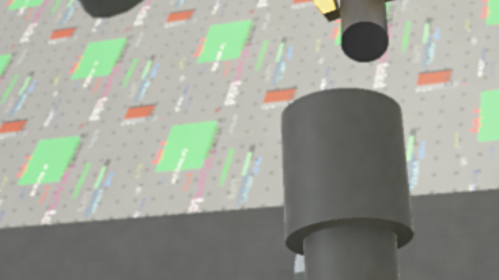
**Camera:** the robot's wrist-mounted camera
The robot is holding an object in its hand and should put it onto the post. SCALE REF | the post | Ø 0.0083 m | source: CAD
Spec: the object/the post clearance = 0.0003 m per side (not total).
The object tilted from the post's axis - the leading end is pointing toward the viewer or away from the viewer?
Toward

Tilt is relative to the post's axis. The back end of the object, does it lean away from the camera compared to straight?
Yes

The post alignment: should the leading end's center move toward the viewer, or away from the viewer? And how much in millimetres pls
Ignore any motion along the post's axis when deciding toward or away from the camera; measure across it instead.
Toward, 4.3 mm

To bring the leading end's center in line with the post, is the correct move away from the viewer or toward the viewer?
Toward

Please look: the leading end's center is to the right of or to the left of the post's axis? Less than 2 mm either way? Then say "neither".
Left

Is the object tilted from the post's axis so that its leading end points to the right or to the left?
Left

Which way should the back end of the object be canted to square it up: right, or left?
It should be canted left.
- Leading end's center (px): (341, 115)
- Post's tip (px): (364, 42)
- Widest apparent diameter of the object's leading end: 121 px
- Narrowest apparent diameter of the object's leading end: 53 px
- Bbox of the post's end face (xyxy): [340, 21, 388, 62]
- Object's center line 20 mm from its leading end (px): (349, 232)
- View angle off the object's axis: 64 degrees
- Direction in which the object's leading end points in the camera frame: [-0.07, -0.92, 0.40]
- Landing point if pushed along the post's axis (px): (340, 64)
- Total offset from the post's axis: 6.0 mm
